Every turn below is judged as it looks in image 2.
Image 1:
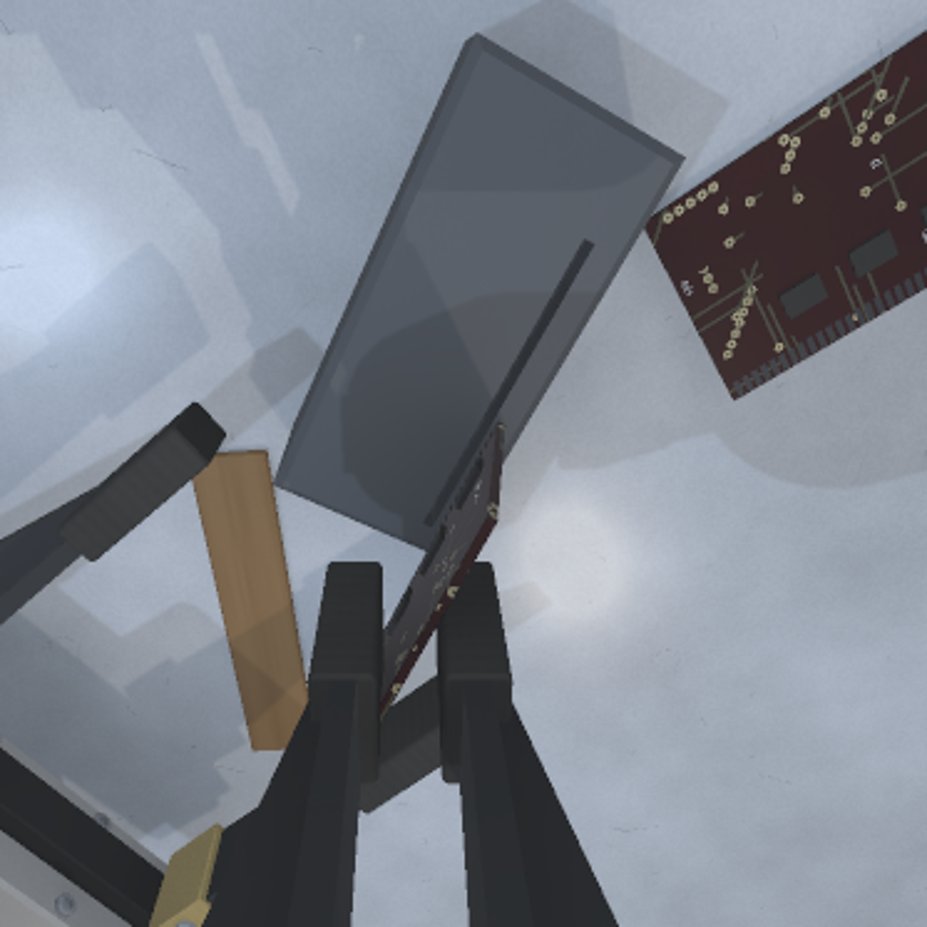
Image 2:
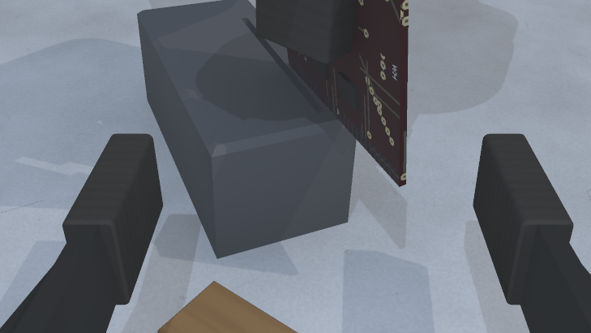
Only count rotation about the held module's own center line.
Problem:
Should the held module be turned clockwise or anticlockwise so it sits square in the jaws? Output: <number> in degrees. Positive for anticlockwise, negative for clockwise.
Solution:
+25.0
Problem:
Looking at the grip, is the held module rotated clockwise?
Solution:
yes
